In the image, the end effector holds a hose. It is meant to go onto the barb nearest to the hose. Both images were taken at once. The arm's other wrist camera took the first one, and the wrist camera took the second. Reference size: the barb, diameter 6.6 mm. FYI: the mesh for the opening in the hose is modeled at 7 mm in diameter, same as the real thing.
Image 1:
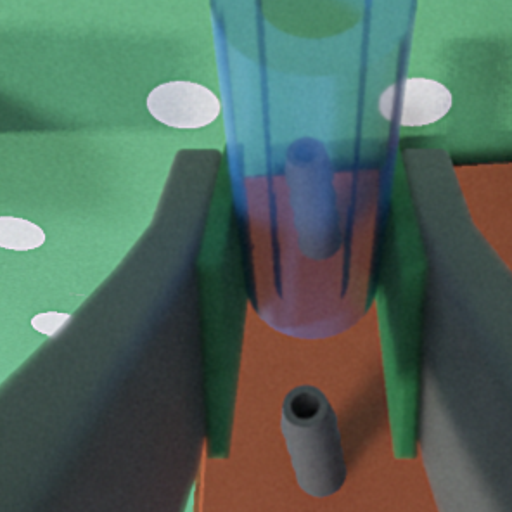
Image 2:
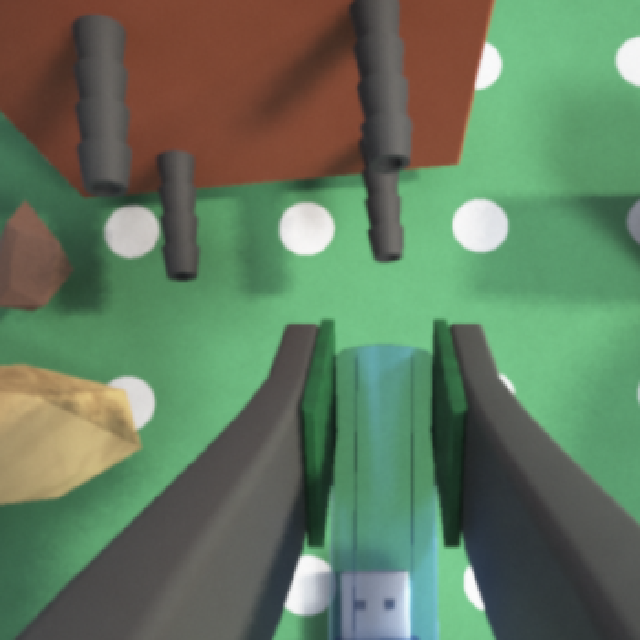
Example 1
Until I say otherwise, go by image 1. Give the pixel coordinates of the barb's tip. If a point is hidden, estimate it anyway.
(305, 405)

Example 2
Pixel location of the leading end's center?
(311, 278)

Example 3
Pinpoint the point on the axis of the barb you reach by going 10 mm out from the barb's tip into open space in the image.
(295, 367)

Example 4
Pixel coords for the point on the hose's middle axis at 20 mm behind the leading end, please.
(312, 161)

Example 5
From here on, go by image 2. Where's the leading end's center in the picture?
(384, 357)

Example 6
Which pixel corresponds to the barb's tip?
(390, 164)

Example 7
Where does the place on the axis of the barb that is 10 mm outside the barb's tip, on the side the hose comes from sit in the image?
(397, 240)

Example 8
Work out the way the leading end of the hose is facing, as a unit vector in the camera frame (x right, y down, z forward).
[0.00, -0.98, 0.21]

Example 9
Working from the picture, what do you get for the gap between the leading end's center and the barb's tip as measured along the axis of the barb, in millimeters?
24.2

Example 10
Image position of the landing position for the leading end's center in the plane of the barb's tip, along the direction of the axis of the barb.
(366, 174)

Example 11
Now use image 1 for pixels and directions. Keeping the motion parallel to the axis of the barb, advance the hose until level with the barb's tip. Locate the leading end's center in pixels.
(331, 386)

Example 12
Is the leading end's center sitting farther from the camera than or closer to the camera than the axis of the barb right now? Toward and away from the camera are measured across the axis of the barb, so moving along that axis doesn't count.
farther

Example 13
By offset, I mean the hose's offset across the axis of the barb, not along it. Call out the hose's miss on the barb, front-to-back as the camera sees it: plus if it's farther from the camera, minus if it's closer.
+1.7 mm

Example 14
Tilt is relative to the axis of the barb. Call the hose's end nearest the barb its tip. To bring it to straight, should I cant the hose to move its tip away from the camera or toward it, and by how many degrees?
Tip toward the camera, 5°

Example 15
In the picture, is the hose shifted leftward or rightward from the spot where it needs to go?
It's shifted rightward.

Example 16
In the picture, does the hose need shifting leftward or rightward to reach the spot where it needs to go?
It needs shifting leftward.

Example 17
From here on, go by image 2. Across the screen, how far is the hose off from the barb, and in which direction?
3.1 mm to the left

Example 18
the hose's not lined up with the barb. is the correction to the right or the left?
to the right
